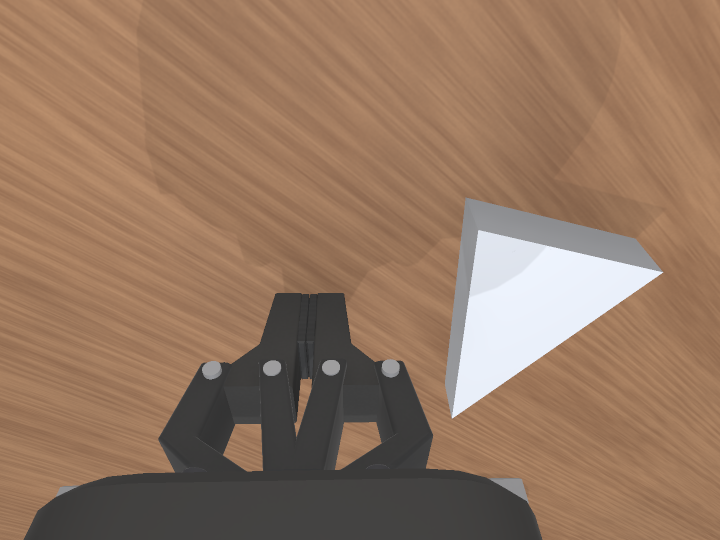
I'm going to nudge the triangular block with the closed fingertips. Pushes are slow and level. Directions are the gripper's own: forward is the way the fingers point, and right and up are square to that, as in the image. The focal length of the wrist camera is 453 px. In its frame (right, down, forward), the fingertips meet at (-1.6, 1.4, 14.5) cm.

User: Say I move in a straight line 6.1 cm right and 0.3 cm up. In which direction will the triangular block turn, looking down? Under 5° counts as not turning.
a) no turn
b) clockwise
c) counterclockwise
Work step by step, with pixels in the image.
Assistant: The push goes from (311, 312) to (500, 304).
In the image, it goes mostly right.
The center of mass is at (516, 303).
The push's line passes through the center of mass.
Pushing right, through the center of mass, slides it with almost no turn.
Answer: a
